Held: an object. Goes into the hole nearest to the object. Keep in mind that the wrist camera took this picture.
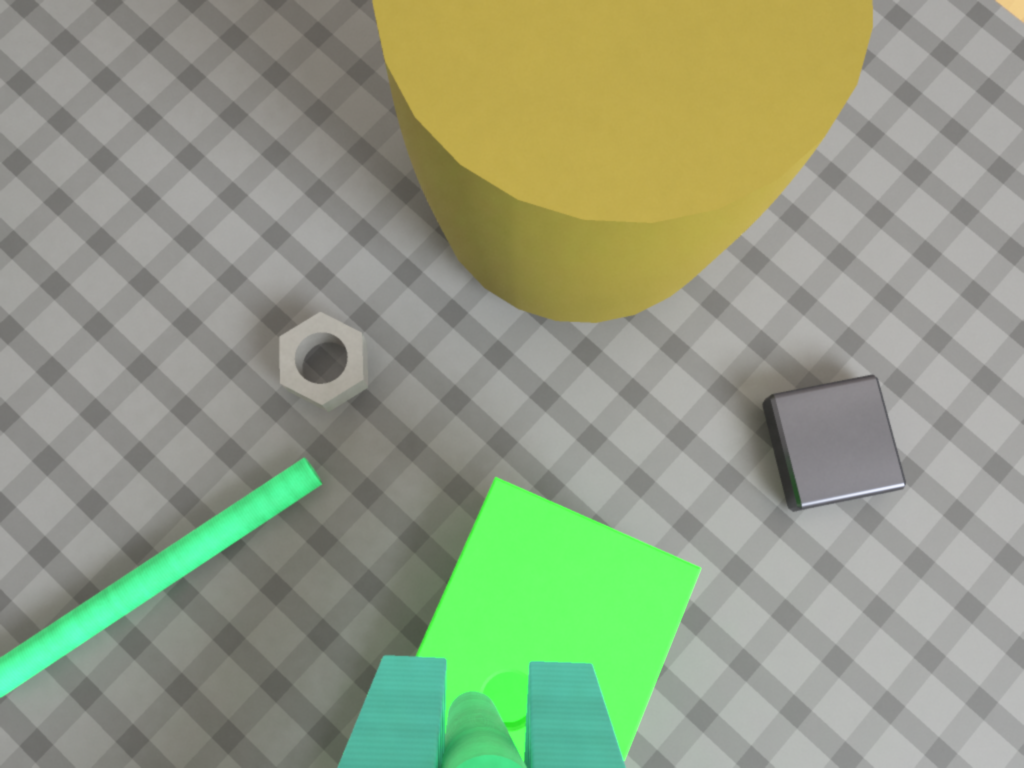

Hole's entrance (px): [508, 700]
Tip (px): [472, 716]
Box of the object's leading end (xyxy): [447, 690, 497, 743]
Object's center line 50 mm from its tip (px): [481, 766]
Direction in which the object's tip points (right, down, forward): [-0.04, 0.23, 0.97]

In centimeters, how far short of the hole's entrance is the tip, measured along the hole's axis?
Hard to tell from nearly end-on: about 2.90 to 4.60 cm. A look from the side would help.
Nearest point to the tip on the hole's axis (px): [513, 725]
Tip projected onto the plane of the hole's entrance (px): [475, 692]

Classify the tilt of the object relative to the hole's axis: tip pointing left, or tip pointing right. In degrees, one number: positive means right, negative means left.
-1.8

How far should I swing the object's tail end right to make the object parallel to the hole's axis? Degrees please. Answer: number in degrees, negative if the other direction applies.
-1.8

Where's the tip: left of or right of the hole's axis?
Left

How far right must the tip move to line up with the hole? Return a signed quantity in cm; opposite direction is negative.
0.51

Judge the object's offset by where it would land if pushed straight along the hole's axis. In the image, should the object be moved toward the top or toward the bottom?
Bottom

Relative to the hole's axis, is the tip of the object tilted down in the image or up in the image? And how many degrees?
Down, 2.2°
